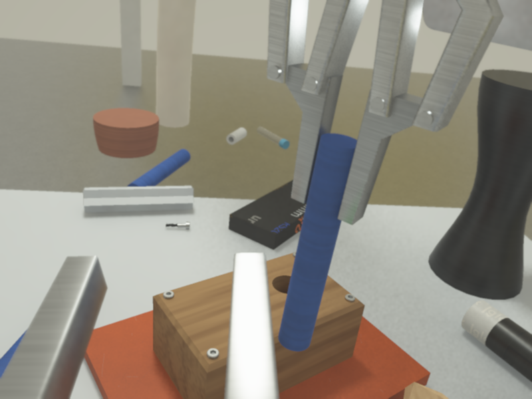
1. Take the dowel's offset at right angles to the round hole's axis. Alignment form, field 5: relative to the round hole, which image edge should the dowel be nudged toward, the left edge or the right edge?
Left edge
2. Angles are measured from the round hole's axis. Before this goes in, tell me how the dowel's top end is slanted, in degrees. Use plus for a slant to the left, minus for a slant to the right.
-3°
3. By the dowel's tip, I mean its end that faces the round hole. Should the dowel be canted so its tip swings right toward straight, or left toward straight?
Right
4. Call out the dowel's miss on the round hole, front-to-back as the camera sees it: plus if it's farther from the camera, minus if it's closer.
-38 mm
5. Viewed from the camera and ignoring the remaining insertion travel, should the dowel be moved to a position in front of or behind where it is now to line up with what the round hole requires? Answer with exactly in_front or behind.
behind
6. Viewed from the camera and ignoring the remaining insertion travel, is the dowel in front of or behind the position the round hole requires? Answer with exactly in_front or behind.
in_front
